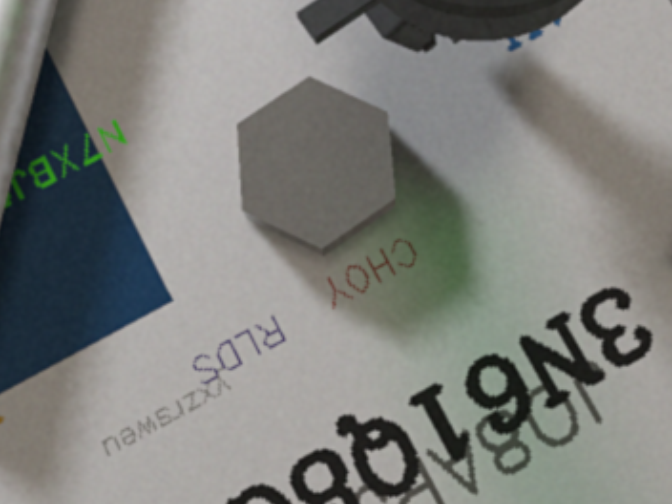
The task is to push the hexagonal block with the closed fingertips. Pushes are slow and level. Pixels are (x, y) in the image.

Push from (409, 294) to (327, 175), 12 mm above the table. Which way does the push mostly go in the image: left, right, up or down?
up

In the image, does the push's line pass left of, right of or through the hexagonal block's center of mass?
Through it

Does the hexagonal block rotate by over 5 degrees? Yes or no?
No
